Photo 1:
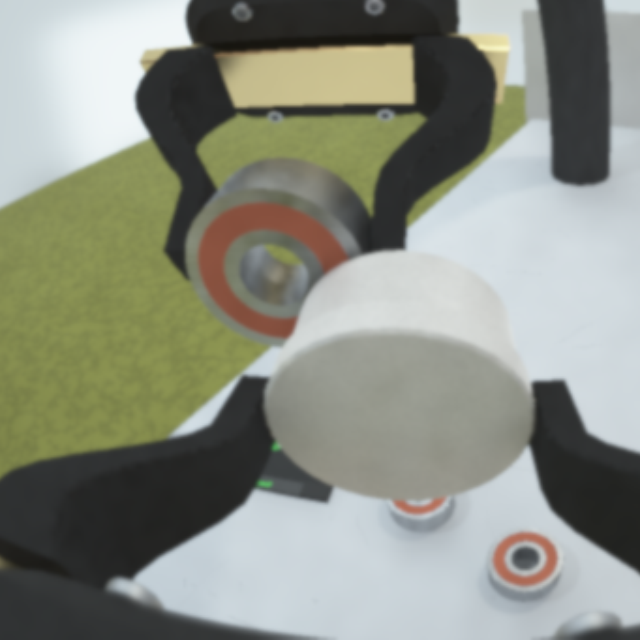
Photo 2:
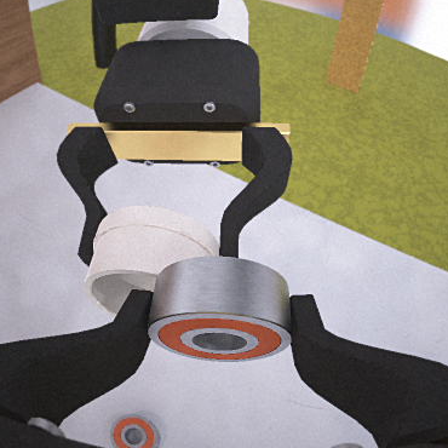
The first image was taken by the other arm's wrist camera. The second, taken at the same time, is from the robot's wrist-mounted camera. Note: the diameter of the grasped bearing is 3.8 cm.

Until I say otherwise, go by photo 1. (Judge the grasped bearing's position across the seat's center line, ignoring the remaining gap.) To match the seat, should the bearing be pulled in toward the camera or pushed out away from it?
Pushed out
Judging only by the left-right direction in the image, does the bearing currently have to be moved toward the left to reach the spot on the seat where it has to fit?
No
